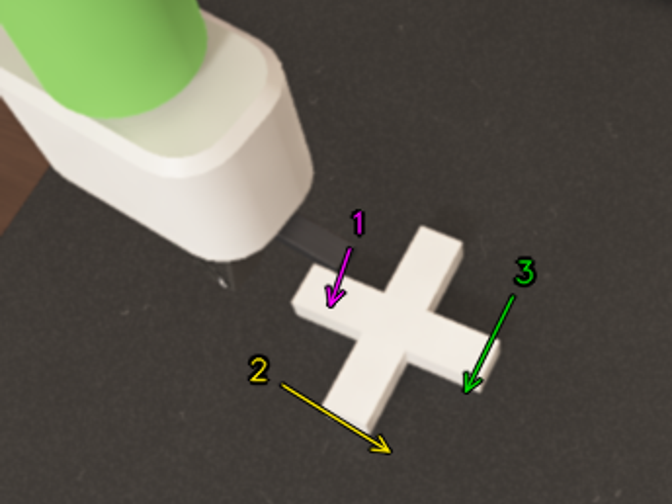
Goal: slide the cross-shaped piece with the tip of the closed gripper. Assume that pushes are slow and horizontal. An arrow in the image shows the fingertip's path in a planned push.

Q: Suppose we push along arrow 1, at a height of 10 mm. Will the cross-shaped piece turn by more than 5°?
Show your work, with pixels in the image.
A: The push goes from [349, 248] to [330, 304].
In the image, it goes mostly down.
The center of mass is at [396, 327].
The push's line passes left of the center of mass.
Pushing down, left of the center of mass, turns it counterclockwise.
Answer: Yes.
